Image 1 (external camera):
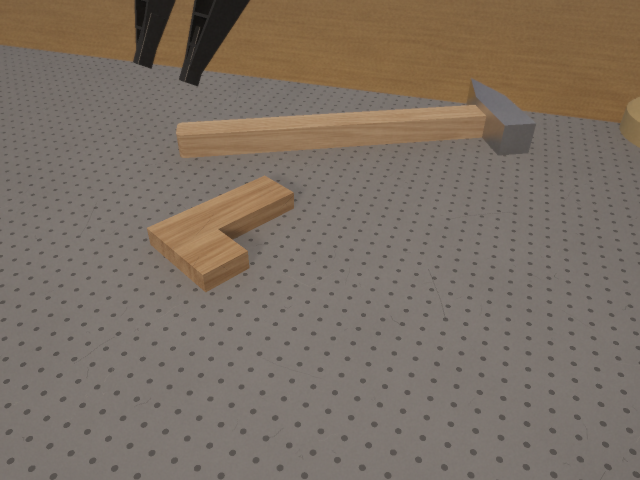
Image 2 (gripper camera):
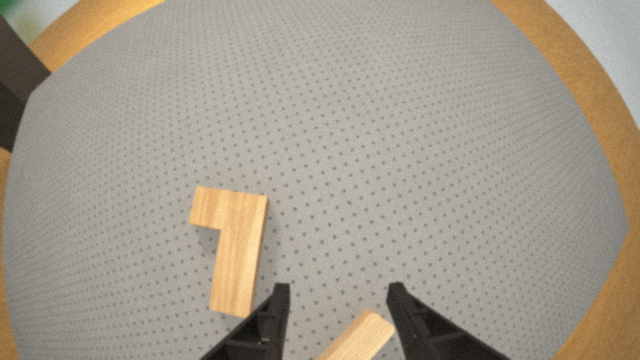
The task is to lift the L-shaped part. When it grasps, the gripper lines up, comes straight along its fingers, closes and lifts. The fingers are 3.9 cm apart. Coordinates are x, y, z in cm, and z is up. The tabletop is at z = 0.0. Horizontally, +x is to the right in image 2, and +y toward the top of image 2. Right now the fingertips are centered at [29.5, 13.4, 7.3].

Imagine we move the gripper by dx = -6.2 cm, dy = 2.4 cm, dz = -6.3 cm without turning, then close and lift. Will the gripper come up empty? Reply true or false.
false

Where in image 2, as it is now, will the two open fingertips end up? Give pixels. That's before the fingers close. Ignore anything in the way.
[212, 241] and [265, 245]
